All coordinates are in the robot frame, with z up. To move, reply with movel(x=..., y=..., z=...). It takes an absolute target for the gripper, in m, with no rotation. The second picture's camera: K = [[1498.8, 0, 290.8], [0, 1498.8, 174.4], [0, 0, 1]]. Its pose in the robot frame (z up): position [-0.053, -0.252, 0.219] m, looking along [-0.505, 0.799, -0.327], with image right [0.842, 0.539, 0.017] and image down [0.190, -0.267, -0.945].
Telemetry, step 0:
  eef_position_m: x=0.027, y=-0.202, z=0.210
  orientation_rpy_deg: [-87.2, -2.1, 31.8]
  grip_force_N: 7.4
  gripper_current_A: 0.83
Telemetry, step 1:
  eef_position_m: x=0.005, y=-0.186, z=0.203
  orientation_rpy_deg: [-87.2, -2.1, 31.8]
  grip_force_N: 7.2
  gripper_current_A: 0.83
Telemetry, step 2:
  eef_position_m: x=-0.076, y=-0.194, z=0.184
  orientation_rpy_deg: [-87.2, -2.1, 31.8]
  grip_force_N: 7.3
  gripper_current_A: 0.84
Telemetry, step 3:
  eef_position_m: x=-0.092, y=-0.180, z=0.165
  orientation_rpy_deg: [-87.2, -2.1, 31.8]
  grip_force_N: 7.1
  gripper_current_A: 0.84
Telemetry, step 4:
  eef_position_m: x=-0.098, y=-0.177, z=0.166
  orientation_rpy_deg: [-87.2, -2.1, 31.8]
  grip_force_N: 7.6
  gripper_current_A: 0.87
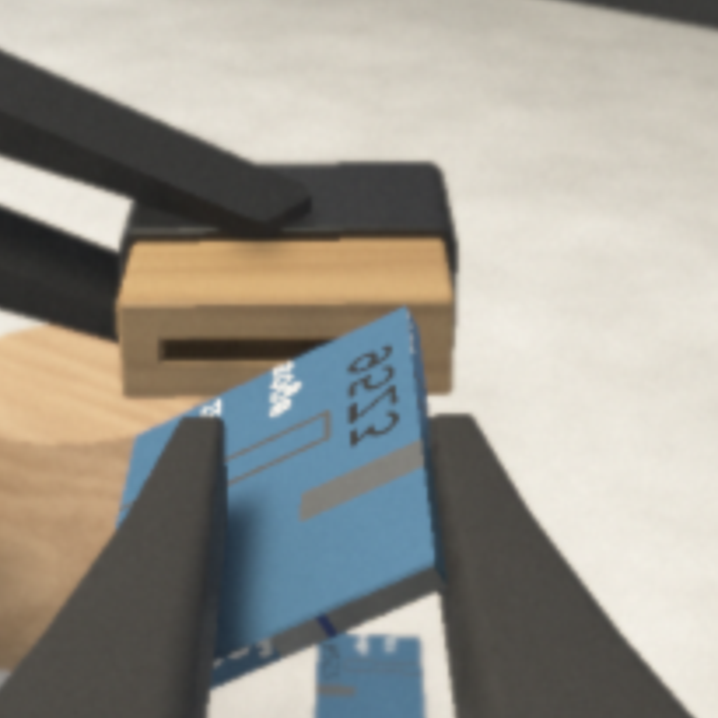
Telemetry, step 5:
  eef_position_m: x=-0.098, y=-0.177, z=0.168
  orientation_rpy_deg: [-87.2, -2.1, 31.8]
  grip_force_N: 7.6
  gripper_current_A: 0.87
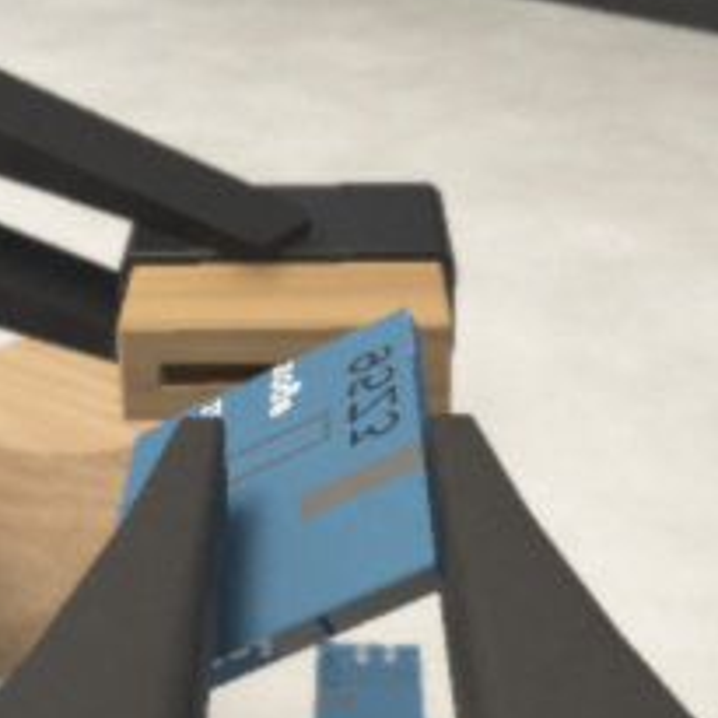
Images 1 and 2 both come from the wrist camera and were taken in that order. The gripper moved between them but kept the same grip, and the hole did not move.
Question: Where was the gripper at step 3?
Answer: x=-0.092, y=-0.180, z=0.165

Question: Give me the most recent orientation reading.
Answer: [-87.2, -2.1, 31.8]

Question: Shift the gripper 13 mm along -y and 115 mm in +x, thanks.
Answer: movel(x=0.017, y=-0.190, z=0.168)
